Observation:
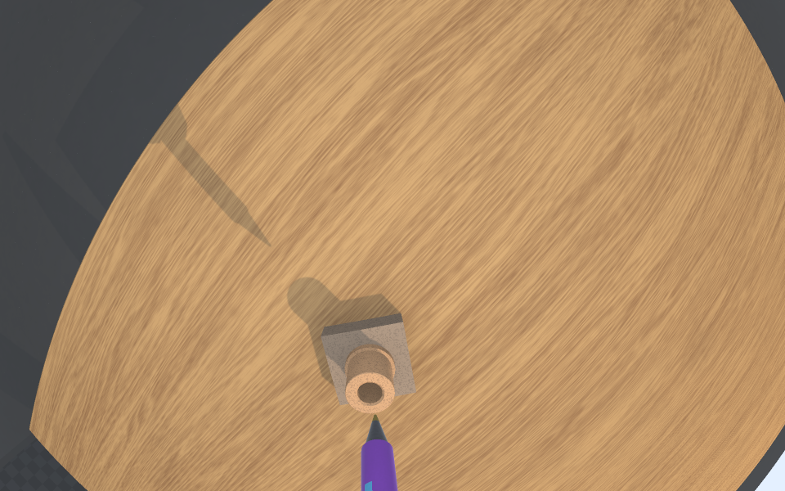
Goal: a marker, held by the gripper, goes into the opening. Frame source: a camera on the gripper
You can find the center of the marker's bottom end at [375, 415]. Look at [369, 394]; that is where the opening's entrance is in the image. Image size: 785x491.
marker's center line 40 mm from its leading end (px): [378, 475]
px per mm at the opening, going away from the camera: 1.5
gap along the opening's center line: 31.4 mm
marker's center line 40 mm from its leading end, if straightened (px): [376, 474]

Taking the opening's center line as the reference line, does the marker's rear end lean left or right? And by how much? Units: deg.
right, 1°

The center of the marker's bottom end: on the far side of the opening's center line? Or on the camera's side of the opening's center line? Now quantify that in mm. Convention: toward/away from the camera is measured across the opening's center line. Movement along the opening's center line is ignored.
camera's side, 7.4 mm

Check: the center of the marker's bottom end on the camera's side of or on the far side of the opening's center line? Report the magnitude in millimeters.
camera's side, 7.4 mm
